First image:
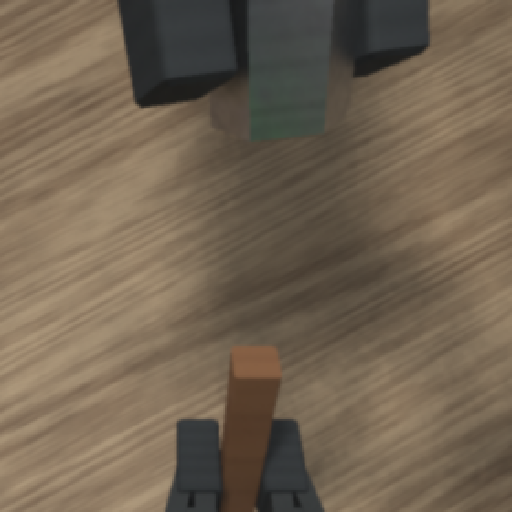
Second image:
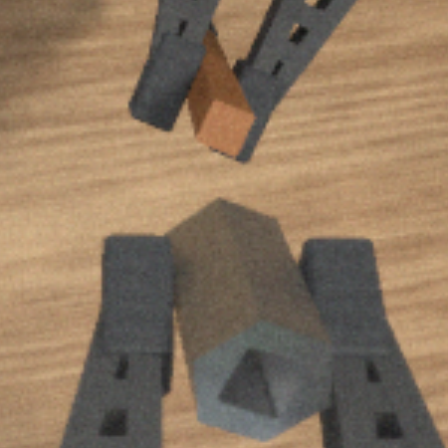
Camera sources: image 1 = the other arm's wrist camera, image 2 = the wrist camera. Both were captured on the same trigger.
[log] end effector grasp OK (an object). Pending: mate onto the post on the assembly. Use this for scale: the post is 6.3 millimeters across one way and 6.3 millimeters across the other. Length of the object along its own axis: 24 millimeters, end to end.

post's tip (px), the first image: (256, 361)
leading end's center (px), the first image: (279, 121)
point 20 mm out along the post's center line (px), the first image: (276, 223)
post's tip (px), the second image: (225, 128)
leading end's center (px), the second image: (221, 252)
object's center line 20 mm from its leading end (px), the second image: (255, 357)
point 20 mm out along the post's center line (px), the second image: (242, 175)
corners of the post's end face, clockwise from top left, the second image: (214, 98), (256, 116), (236, 157), (194, 140)
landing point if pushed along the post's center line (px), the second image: (202, 174)
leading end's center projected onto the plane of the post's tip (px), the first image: (251, 328)
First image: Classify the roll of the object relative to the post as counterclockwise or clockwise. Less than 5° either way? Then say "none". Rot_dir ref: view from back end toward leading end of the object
none
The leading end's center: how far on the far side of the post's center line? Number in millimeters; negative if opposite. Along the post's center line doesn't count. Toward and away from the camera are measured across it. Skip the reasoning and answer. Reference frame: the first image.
7.1
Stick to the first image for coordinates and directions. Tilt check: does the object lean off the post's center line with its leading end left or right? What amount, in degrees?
right, 7°
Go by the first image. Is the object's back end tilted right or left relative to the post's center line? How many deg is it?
left, 7°
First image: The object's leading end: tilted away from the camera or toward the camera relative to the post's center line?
toward
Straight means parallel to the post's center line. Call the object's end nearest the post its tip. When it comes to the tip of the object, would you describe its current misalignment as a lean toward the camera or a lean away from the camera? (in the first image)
Toward
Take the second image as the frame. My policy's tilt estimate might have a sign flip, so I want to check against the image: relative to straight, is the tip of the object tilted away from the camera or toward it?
The tip is tilted toward the camera.
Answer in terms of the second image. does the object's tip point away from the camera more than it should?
no
